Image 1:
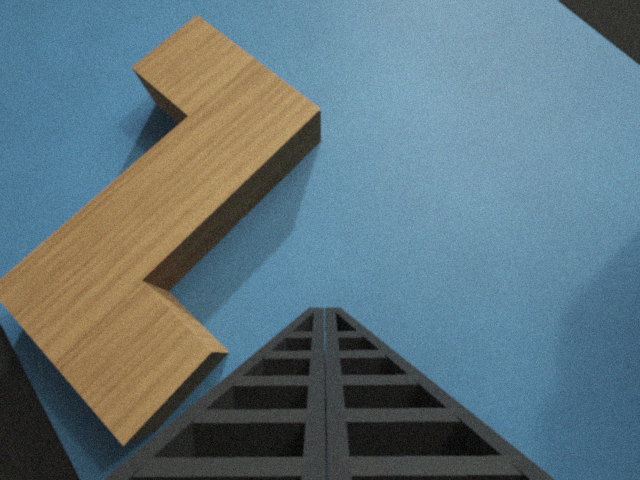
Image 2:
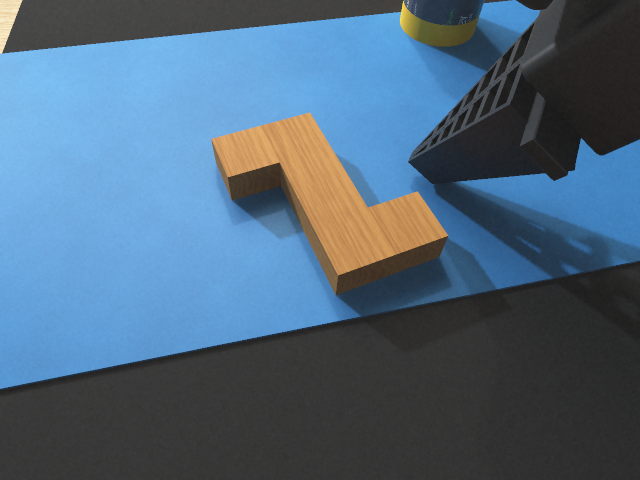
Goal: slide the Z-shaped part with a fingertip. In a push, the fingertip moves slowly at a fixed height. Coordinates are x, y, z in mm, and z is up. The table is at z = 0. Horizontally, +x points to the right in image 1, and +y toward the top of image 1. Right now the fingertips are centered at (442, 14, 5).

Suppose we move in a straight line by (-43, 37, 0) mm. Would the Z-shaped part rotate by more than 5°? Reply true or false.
false

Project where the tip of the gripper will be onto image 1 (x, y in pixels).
(181, 209)
